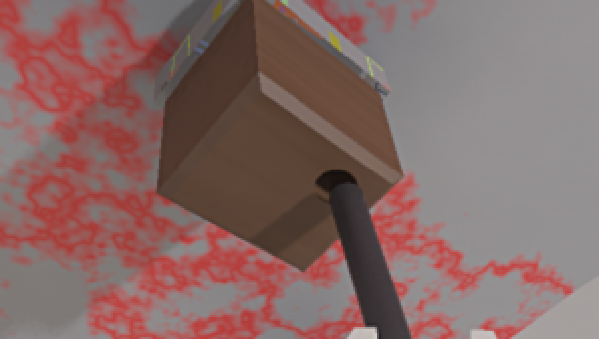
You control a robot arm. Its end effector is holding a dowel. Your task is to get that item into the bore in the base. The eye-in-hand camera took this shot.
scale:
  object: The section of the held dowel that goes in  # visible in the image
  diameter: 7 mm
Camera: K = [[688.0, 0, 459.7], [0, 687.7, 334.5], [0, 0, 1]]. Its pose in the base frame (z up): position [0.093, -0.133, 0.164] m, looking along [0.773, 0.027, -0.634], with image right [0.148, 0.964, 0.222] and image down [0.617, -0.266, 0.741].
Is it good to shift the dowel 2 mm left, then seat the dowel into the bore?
Not yet. Swing the dowel's rear end 4.0 degrees left, pivoting on its tip. Then make that move, and guide it straight in.
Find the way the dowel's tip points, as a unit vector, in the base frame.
[-0.01, -0.07, -1.00]
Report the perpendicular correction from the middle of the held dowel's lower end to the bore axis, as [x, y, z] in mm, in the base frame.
[-0.8, -1.5, 0.0]
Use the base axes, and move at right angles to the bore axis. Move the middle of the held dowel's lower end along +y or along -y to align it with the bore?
-y
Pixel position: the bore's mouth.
[336, 187]
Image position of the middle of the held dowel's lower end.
[346, 198]
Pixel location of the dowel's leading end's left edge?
[329, 201]
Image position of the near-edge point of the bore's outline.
[332, 169]
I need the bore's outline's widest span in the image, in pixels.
43 px
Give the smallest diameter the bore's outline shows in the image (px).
35 px
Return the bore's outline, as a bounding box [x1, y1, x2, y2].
[314, 169, 357, 204]
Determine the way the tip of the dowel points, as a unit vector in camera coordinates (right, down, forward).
[-0.29, -0.73, 0.62]
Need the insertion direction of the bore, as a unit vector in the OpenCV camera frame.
[-0.22, -0.74, 0.63]
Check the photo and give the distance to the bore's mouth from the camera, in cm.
14.5 cm
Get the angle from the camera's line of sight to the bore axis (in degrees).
36.7 degrees
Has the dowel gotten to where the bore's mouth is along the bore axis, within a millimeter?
no
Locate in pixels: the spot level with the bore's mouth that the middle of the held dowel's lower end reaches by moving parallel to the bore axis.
[344, 188]
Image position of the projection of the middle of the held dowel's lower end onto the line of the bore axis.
[338, 197]
